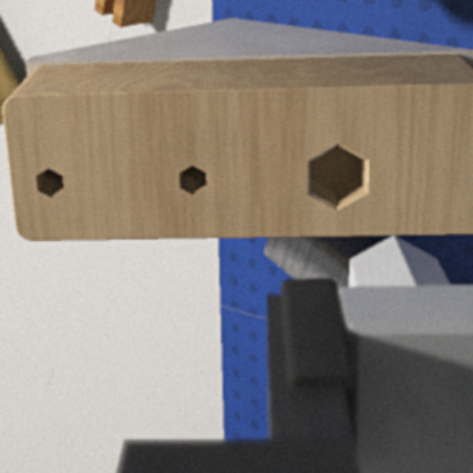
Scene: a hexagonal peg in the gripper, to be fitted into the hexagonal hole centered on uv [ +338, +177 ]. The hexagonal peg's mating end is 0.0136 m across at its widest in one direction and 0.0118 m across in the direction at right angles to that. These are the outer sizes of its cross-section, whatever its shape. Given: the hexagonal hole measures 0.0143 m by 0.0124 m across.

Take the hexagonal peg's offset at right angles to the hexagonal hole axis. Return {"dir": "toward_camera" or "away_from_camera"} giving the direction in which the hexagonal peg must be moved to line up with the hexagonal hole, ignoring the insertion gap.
{"dir": "away_from_camera"}
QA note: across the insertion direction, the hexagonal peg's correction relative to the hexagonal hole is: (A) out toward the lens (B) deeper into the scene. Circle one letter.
B
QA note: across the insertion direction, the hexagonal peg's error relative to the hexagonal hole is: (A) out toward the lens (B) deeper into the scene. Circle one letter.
A
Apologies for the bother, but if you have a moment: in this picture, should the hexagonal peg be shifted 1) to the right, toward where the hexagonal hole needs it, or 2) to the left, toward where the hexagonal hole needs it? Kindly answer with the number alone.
2
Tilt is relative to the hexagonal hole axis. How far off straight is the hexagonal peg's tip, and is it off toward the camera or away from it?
4°, away from the camera
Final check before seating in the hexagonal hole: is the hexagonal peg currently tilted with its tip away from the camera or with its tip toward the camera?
It is tilted with its tip 4° away from the camera.
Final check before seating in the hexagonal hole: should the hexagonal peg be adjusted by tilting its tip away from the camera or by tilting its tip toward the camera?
It should be adjusted by tilting its tip 4° toward the camera.
